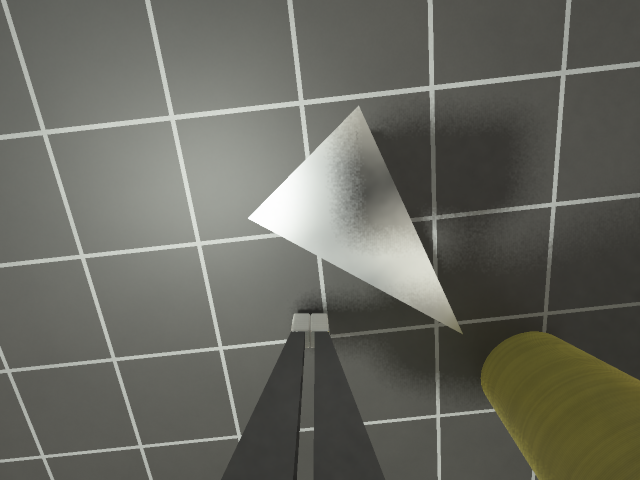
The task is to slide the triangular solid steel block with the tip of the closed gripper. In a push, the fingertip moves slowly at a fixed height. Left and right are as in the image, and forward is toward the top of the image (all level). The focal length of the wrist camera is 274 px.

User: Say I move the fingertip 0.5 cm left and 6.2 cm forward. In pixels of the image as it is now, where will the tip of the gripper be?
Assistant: [299, 197]

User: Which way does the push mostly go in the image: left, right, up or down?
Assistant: up

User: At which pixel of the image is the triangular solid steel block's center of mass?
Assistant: [352, 218]

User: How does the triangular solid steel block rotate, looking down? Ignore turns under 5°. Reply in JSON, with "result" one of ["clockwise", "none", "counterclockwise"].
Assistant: {"result": "clockwise"}
